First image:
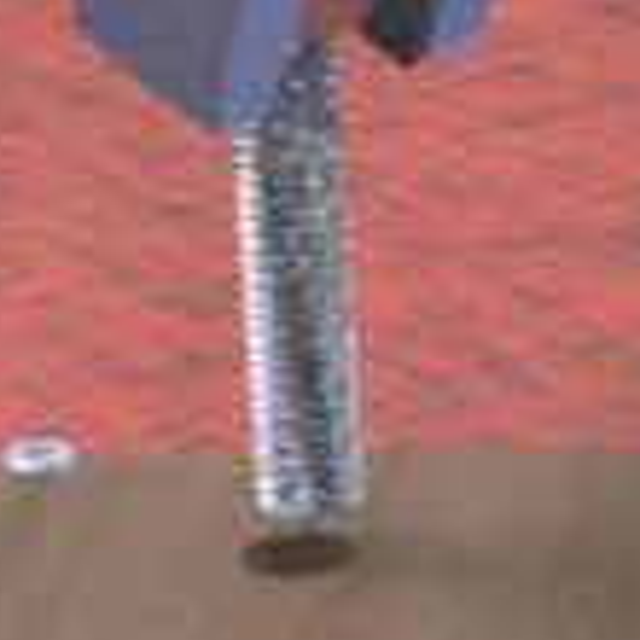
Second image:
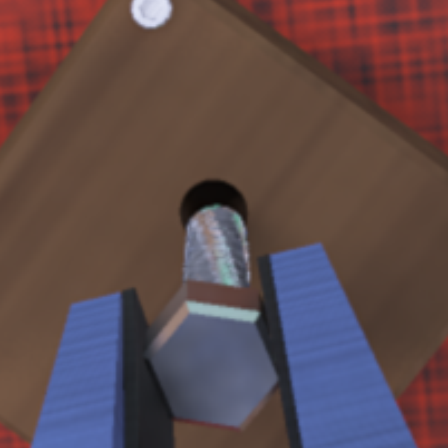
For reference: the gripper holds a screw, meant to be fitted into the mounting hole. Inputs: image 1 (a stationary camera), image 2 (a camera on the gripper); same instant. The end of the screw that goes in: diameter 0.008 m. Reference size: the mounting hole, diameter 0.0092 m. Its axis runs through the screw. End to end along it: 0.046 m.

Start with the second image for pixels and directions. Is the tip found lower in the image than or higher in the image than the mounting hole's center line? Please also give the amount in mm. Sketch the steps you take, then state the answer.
Tip at x=217, y=233, mounting hole at x=213, y=212
Gap along the axis ≈ 4.8 mm
Pushed straight in, it lands at x=217, y=225
Its miss has a component of 12.4 px down in the image
Scale that way ≈ 7.26 px/mm
Offset = 12.4 / 7.26 = 1.7 mm
So: lower, 1.7 mm
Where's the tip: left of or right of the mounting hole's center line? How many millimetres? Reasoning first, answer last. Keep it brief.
Tip at x=217, y=233, mounting hole at x=213, y=212
Gap along the axis ≈ 4.8 mm
Pushed straight in, it lands at x=217, y=225
Its miss has a component of 4.1 px right
Scale that way ≈ 7.43 px/mm
Offset = 4.1 / 7.43 = 0.6 mm
So: right, 0.6 mm
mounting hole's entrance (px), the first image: x=298, y=554
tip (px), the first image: x=309, y=499
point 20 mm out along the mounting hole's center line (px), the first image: x=274, y=304
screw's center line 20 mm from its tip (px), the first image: x=295, y=250
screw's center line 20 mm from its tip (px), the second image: x=216, y=283
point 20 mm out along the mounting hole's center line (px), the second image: x=210, y=250
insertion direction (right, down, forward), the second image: [0.10, -0.11, 0.99]
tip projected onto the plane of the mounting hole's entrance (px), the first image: x=315, y=559
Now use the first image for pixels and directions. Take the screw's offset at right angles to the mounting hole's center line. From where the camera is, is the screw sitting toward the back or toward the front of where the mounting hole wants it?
front
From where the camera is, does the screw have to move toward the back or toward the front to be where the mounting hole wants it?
back
